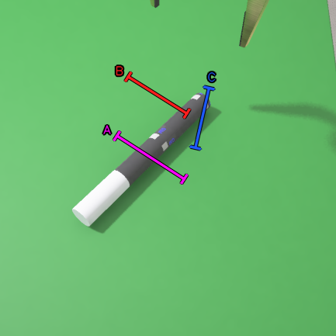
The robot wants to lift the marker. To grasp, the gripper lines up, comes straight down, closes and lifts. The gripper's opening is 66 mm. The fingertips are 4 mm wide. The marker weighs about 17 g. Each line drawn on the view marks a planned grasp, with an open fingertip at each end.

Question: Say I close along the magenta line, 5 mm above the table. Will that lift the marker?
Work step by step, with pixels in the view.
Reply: Open fingertips: (116, 135) and (184, 179)
Way in: clear.
The fingers overlap it by 11 mm from their tips.
Width at the pads: 15 mm
Once gripped, the pads press on it head-on.
Weight: about 17 g
Center of mass: (147, 153), 0 mm horizontally from the middle of where it's gripped
The pads can hold that.
Answer: Yes.
